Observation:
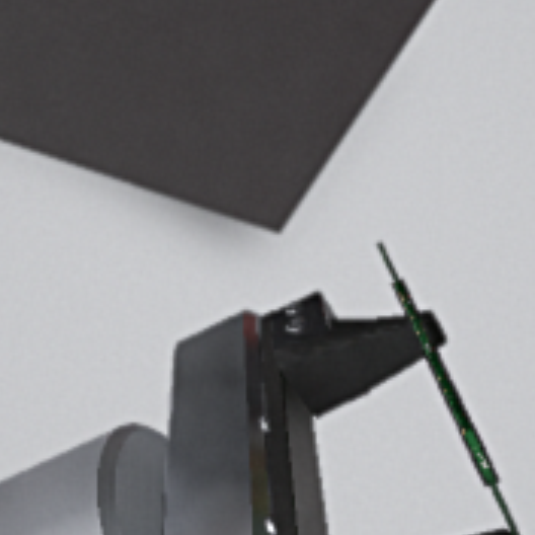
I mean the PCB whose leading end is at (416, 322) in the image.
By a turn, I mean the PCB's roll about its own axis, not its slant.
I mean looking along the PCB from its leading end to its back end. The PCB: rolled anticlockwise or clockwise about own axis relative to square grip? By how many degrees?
5 deg anticlockwise
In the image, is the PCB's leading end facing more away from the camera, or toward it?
Toward
